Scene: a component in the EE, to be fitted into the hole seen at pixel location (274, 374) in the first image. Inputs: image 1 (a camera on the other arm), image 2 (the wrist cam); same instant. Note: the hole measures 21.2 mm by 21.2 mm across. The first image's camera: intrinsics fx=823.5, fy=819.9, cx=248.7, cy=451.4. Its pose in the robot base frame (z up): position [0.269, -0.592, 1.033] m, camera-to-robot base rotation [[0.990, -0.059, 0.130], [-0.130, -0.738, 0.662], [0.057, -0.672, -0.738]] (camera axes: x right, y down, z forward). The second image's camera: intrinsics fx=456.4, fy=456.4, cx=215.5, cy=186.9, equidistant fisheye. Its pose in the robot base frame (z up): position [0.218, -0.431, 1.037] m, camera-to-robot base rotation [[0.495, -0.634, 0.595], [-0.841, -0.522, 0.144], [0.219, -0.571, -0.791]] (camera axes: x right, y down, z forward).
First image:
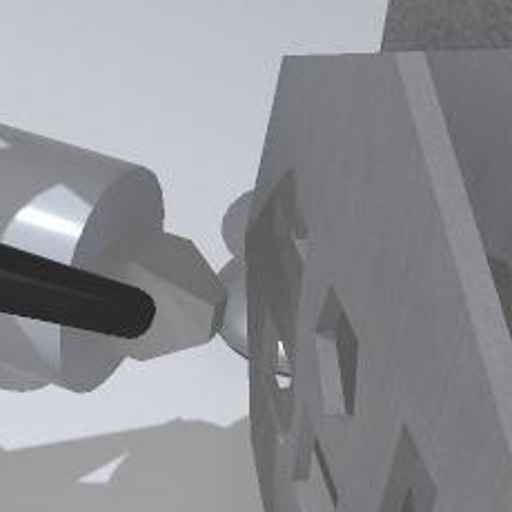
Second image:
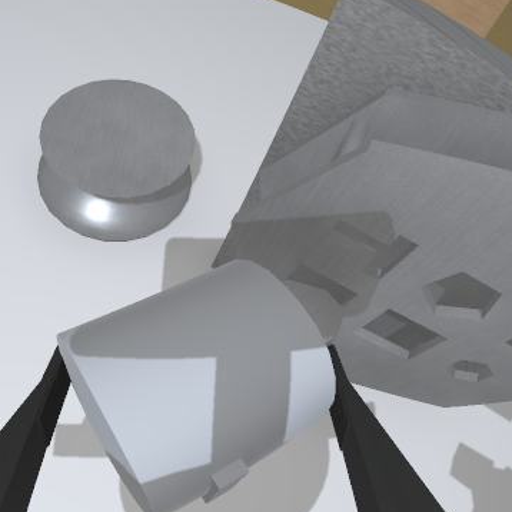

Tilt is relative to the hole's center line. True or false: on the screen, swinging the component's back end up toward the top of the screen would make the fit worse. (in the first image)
True
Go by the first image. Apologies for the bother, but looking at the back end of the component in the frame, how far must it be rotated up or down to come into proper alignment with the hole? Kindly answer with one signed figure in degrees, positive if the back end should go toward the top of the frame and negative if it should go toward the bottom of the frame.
-23°
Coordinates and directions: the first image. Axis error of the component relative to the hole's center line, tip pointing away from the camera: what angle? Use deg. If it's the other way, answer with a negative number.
-24
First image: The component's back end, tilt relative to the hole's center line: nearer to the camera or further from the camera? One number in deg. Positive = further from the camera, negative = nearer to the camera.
24
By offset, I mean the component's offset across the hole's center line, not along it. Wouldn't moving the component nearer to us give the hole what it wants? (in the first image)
No
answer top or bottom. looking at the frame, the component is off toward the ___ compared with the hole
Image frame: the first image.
top
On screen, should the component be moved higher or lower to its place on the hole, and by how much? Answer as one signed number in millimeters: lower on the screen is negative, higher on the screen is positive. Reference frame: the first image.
-13.4 mm
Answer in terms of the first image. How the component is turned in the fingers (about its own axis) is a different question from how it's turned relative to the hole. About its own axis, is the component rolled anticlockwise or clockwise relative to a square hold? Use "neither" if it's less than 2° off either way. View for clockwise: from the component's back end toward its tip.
clockwise
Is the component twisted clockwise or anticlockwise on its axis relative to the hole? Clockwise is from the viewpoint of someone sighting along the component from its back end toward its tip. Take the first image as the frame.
anticlockwise
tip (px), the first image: [218, 317]
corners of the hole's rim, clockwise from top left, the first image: [267, 308], [289, 371], [281, 440], [261, 377]
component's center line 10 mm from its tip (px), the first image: [174, 302]
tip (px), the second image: [330, 308]
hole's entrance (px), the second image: [316, 294]
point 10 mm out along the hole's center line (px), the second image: [307, 318]
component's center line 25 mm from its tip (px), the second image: [262, 349]
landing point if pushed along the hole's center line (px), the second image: [343, 271]
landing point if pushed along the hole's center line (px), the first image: [282, 311]
